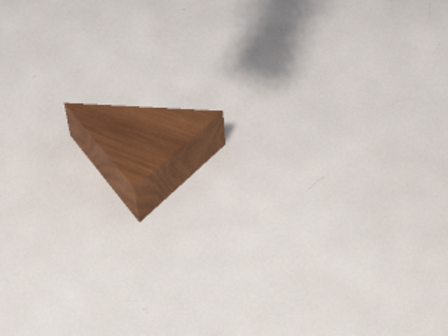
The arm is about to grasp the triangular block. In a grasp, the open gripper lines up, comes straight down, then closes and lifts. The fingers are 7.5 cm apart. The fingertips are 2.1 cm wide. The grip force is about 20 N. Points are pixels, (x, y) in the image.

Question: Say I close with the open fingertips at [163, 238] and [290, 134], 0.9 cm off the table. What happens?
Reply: The fingers miss it, and close on air.
